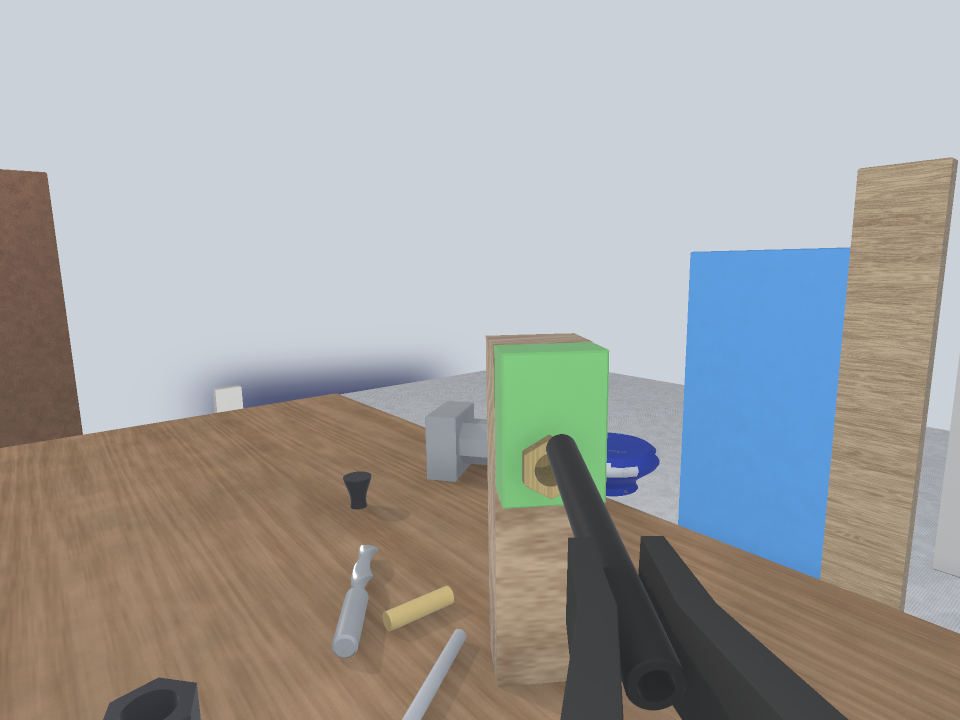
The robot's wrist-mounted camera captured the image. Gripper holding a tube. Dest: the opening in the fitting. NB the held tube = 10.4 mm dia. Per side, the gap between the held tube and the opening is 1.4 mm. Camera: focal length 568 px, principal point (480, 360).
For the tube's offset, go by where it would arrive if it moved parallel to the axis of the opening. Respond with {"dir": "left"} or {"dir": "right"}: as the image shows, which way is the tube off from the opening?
{"dir": "left"}
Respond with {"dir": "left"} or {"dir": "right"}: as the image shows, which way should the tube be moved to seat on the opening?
{"dir": "right"}
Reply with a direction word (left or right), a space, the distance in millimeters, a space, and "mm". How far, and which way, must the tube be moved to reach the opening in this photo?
right 1.2 mm
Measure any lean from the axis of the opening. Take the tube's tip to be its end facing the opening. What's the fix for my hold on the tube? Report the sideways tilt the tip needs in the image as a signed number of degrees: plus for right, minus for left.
-4.7°
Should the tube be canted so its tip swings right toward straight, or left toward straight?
Left
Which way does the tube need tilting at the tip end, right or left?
Left
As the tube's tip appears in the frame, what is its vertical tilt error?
Tip tilted up
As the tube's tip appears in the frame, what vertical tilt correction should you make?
Tip tilted down
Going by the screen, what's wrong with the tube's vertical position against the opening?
It's high
